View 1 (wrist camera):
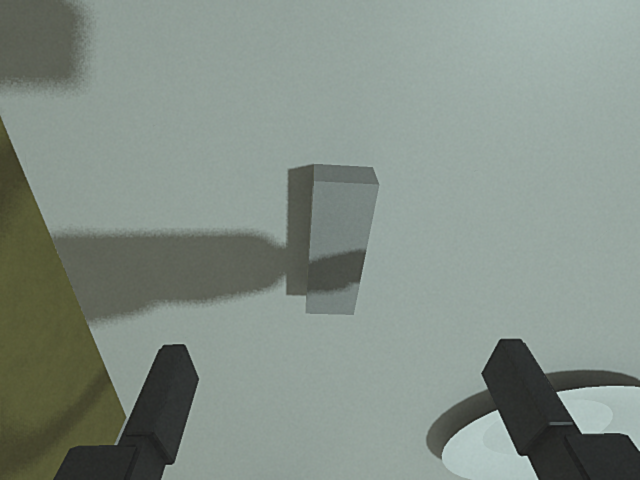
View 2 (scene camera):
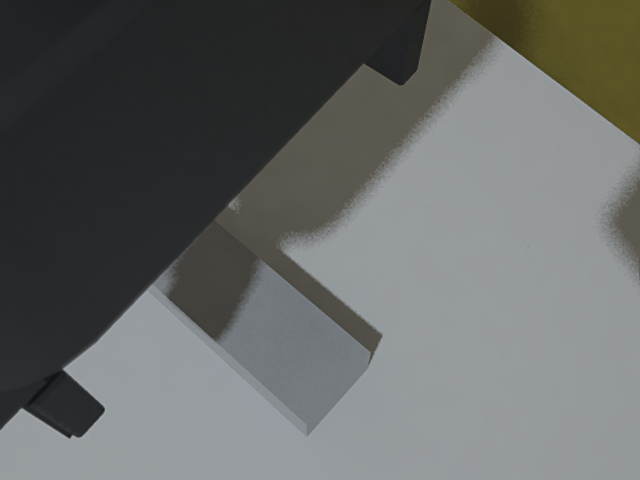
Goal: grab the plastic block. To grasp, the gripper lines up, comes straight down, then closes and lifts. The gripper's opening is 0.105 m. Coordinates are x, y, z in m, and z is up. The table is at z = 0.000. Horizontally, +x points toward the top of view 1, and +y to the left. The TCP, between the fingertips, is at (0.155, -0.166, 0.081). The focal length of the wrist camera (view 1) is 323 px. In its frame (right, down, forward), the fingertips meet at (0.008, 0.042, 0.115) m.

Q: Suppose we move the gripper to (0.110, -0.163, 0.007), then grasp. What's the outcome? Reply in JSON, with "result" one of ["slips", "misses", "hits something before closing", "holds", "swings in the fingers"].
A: {"result": "holds"}

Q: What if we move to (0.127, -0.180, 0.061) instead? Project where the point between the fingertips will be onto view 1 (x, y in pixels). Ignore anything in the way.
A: (367, 354)

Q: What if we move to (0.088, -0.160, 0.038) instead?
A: (322, 360)

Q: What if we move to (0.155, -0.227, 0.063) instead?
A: (490, 315)

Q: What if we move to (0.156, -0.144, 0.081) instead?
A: (281, 359)
